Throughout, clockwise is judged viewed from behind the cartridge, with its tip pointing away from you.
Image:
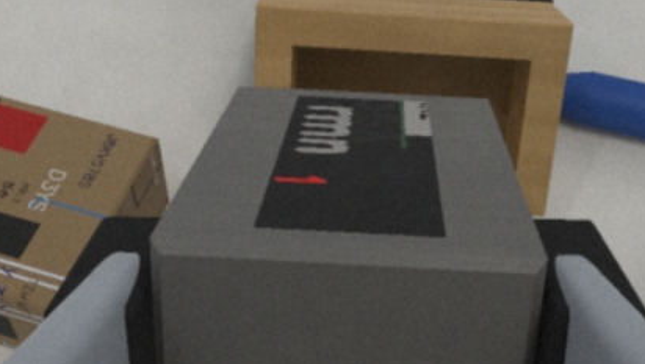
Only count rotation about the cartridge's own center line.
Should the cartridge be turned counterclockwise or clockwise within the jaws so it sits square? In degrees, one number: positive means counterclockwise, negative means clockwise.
2
